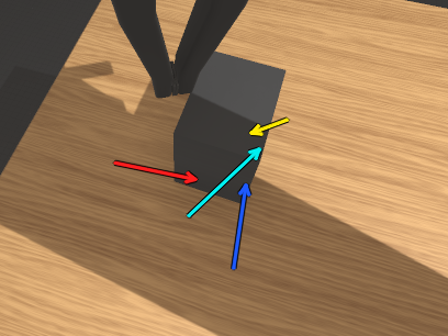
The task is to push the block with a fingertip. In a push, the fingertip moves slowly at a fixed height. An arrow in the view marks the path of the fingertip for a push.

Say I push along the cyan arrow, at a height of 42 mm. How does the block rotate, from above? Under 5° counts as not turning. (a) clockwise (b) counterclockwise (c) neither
b
